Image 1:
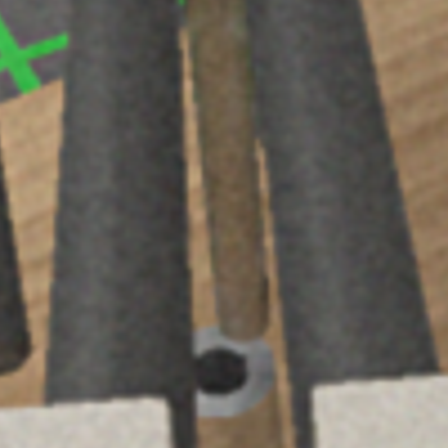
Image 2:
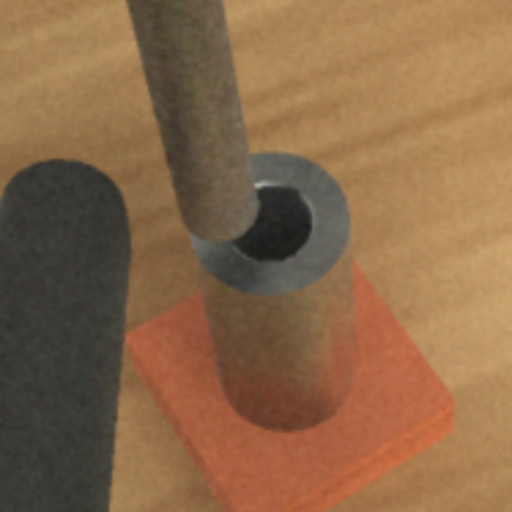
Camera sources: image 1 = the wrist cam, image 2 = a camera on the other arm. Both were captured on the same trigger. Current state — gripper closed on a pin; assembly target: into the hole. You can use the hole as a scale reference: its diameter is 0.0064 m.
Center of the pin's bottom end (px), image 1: (244, 321)
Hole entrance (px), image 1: (219, 369)
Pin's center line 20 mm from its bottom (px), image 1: (231, 179)
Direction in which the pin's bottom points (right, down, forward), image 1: [0.09, 0.85, 0.52]
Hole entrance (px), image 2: (269, 222)
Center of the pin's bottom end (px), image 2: (219, 206)
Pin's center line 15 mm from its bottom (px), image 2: (195, 97)
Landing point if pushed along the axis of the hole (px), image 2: (224, 239)
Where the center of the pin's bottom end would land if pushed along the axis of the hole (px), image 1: (248, 354)
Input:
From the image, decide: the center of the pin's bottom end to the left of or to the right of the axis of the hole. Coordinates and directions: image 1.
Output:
Right
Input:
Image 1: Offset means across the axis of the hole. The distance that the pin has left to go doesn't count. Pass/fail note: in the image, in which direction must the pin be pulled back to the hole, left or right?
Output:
Left
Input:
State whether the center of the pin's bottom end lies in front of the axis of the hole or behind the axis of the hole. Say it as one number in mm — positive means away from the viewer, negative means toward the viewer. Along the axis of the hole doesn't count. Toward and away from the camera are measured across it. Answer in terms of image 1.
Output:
1.5
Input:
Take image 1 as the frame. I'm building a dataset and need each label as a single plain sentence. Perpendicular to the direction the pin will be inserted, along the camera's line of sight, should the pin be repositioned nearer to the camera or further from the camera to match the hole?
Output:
It should be repositioned nearer to the camera.
